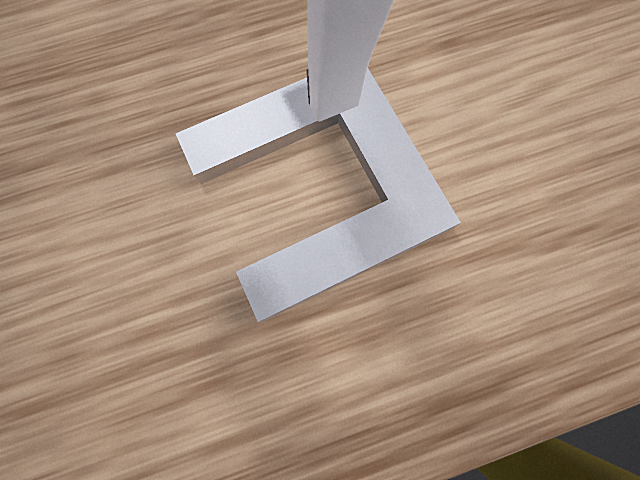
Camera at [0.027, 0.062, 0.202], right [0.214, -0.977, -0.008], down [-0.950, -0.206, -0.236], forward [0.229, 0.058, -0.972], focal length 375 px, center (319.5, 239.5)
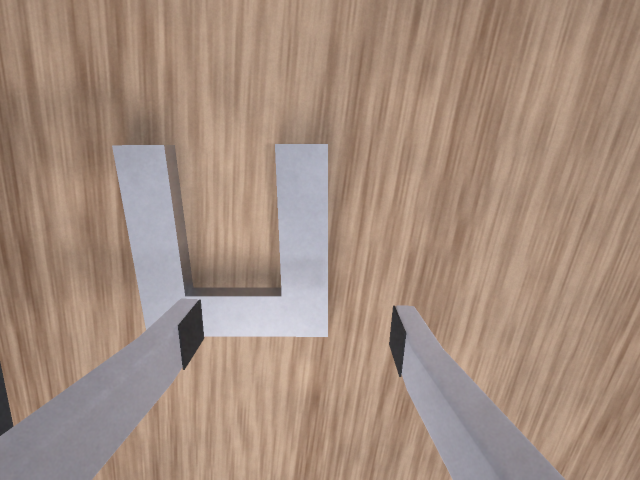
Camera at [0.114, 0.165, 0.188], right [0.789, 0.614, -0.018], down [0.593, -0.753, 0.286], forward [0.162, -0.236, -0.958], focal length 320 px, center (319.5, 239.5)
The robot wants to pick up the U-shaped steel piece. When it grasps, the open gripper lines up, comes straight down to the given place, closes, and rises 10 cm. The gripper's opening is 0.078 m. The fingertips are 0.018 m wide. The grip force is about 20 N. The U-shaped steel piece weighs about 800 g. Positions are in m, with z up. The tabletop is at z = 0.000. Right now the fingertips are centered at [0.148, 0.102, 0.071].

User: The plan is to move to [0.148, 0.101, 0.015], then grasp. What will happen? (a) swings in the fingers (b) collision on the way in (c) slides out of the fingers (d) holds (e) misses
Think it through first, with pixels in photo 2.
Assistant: Open fingertips: [237, 270] and [370, 274]
Their height above the table: 0.015 m
Way in: clear.
Between the pads: nothing. They close 0.003 m short of it.
Answer: e
